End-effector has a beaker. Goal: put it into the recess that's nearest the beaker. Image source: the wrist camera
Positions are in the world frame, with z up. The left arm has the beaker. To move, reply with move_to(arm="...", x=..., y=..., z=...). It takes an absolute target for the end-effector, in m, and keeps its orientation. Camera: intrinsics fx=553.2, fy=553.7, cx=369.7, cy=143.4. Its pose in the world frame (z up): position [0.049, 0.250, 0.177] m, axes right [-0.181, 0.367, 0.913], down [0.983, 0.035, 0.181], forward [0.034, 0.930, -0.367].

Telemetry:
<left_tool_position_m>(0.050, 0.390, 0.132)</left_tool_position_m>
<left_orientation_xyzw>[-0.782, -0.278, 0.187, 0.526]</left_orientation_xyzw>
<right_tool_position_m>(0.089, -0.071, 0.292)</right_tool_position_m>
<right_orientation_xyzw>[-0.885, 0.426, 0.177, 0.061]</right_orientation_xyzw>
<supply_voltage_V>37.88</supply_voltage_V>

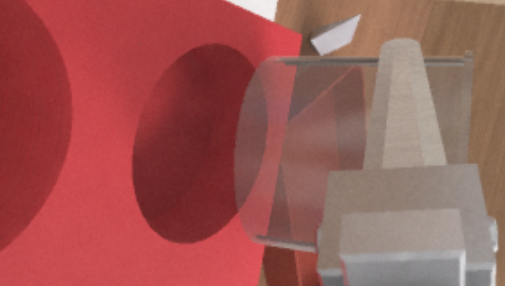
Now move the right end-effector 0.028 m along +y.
move_to(arm="right", x=0.089, y=-0.043, z=0.292)
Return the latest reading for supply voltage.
37.88 V
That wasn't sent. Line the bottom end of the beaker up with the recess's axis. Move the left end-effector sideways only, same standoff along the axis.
move_to(arm="left", x=0.051, y=0.382, z=0.132)
